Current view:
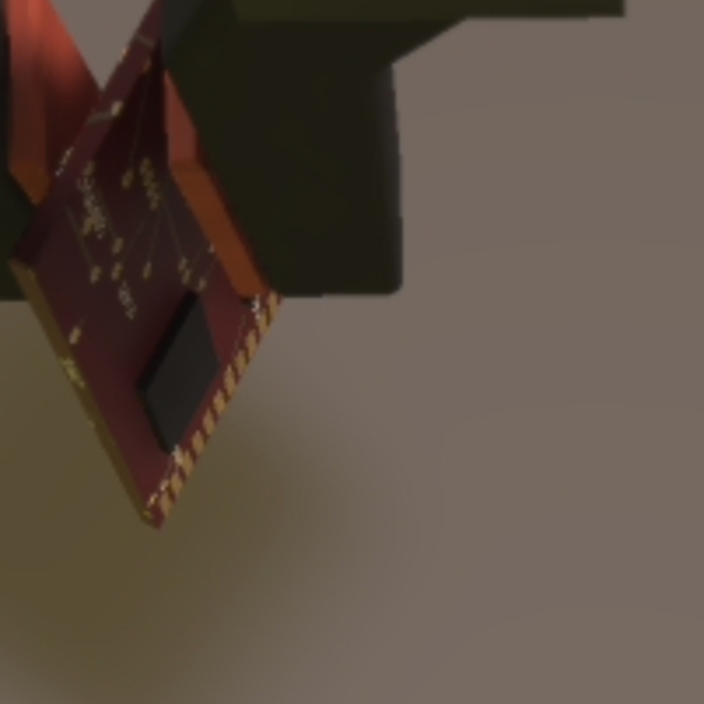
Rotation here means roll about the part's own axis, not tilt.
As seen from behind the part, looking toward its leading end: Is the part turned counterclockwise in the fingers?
no
